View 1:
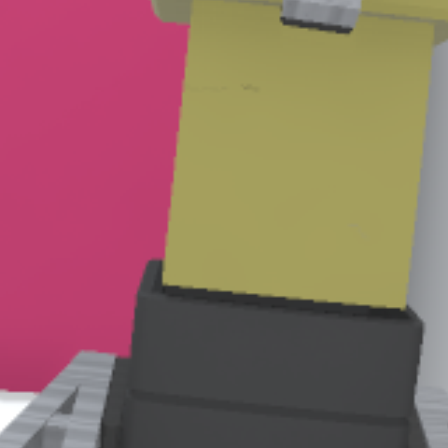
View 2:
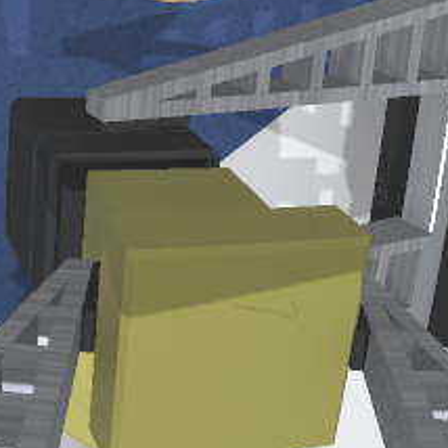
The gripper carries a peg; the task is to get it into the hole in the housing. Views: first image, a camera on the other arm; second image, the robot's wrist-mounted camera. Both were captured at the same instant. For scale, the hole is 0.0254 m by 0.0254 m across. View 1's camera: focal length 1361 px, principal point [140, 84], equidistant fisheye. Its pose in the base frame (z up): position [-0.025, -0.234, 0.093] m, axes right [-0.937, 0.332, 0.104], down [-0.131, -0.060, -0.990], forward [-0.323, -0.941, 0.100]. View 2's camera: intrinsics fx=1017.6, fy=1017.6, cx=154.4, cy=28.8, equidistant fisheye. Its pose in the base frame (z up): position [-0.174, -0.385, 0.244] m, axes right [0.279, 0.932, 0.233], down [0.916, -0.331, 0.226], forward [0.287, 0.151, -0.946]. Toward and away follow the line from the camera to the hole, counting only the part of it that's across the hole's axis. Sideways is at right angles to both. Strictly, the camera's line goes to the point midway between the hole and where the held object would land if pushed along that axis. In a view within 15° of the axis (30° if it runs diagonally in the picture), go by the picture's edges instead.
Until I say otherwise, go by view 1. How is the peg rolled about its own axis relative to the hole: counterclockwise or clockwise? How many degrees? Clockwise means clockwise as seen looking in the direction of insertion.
0 degrees

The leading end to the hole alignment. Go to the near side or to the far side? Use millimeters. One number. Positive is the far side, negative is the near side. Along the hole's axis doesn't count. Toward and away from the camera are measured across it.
4

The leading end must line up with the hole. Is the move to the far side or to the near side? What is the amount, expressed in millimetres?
4 mm to the far side

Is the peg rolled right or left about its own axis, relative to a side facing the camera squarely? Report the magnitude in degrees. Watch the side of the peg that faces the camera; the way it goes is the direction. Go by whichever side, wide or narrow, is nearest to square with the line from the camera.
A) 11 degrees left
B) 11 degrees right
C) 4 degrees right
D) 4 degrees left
C

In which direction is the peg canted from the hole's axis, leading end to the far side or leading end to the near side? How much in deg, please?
3 degrees to the near side

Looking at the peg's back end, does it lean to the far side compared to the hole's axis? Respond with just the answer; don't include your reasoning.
Yes

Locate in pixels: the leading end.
[276, 285]

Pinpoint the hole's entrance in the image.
[275, 288]

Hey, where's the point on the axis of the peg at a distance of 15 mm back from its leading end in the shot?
[291, 151]

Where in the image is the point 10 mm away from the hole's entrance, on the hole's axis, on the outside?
[286, 201]

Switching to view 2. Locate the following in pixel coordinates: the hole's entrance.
[132, 235]

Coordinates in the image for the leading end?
[153, 236]

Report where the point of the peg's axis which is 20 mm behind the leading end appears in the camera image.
[189, 288]

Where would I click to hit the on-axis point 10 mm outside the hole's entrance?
[150, 259]

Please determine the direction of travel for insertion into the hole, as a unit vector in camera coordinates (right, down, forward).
[-0.33, -0.22, 0.92]

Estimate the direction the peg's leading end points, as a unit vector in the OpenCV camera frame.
[-0.28, -0.22, 0.93]

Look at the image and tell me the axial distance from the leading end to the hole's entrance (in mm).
1

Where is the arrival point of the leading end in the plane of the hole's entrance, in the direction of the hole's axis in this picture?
[152, 235]

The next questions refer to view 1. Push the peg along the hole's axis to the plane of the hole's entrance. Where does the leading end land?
[276, 292]
